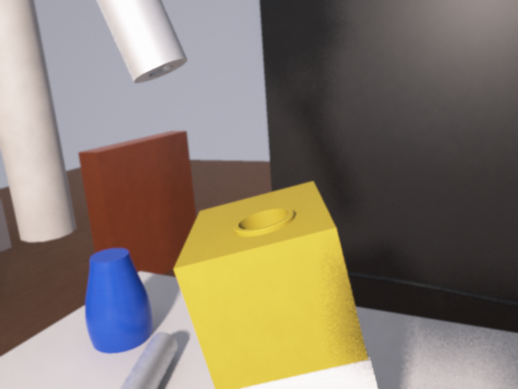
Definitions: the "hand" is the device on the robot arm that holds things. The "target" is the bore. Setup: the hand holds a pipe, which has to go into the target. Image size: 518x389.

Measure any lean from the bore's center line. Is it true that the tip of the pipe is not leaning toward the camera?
No
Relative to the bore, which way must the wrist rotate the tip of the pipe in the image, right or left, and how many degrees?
Left, 7 degrees
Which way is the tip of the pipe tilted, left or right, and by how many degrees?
Right, 7 degrees
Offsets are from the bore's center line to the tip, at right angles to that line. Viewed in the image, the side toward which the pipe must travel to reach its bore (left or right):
Right
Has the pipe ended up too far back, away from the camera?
No
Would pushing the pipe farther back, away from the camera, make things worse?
No
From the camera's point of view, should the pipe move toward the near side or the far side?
Toward the far side.
